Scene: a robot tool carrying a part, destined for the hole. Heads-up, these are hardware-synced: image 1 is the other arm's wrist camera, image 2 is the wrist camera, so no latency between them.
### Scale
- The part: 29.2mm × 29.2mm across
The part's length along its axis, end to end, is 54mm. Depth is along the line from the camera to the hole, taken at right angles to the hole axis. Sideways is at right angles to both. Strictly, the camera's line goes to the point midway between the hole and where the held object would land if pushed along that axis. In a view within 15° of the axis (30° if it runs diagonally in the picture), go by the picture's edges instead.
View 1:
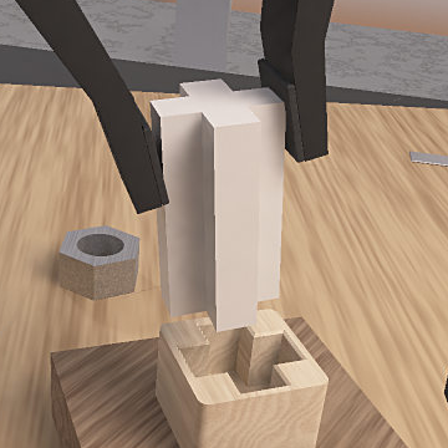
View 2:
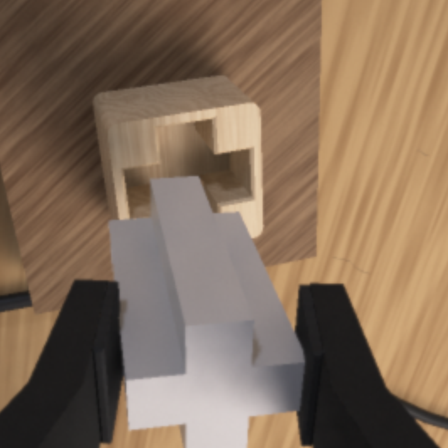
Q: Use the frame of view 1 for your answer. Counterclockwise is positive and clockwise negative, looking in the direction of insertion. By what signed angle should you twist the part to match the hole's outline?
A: +4°
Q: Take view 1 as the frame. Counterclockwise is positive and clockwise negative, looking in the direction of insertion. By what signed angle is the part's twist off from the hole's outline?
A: -4°
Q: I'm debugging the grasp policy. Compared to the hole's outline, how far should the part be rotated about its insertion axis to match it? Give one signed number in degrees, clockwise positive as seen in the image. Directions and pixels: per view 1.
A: -4°
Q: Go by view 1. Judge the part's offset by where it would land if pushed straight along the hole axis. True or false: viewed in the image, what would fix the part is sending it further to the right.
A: True
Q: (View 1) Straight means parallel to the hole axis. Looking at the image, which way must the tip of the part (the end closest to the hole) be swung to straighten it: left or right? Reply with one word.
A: left
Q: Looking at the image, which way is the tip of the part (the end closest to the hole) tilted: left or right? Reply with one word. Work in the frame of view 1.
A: right
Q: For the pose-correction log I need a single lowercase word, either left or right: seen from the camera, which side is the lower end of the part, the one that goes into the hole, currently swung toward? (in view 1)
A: right
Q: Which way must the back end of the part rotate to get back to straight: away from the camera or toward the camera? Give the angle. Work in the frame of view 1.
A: Away from the camera, 3°
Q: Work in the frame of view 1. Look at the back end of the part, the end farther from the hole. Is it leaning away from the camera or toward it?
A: Toward it
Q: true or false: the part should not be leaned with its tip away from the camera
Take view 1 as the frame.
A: true
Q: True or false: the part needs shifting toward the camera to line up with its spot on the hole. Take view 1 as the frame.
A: False
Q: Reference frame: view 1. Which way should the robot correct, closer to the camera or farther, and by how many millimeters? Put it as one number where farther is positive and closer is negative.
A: +5.6 mm
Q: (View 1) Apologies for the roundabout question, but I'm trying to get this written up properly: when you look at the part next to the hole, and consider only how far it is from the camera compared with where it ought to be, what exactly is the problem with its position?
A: It's too close to the camera
